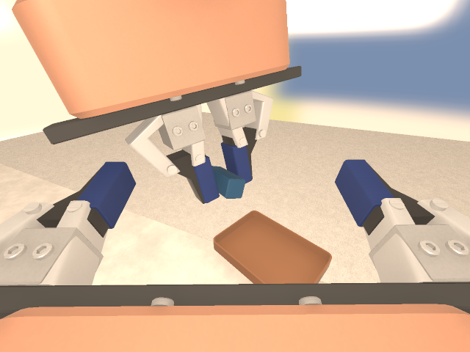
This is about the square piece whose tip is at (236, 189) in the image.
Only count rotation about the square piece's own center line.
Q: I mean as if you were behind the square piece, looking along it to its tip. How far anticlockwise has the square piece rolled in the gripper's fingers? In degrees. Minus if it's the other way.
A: 28

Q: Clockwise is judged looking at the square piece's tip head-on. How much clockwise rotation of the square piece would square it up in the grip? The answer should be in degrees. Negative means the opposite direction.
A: -28

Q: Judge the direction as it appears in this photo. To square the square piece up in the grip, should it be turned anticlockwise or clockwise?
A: anticlockwise
